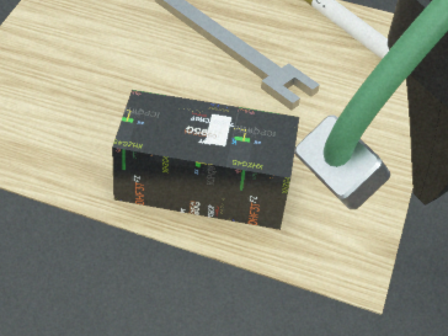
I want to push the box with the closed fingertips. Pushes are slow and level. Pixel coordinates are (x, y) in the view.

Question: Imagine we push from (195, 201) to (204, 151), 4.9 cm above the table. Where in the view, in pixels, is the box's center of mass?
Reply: (205, 159)

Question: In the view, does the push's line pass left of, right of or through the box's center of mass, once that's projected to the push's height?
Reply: Through it

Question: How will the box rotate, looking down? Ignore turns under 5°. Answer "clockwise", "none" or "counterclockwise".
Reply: none
